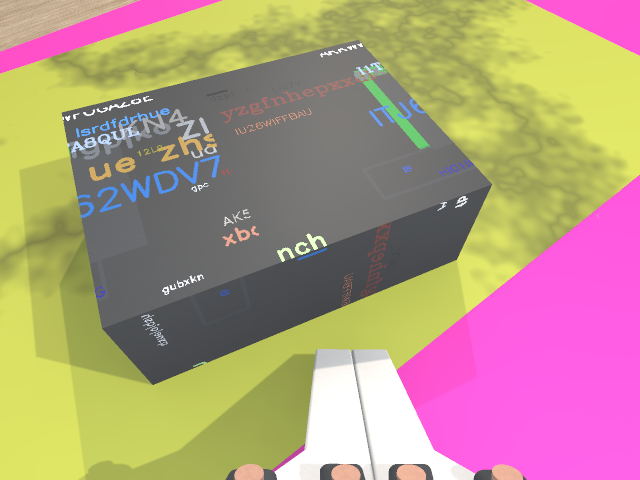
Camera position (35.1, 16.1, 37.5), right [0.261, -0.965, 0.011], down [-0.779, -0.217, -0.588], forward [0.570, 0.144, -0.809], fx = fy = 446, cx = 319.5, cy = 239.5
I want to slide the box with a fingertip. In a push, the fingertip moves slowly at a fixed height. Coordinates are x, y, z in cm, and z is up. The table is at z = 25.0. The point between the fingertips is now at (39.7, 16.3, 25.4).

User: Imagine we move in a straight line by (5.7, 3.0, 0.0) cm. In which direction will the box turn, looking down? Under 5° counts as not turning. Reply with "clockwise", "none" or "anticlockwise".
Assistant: anticlockwise

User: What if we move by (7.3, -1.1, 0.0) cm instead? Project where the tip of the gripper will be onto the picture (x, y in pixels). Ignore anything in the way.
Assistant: (423, 186)

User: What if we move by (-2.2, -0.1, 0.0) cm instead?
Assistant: (336, 448)
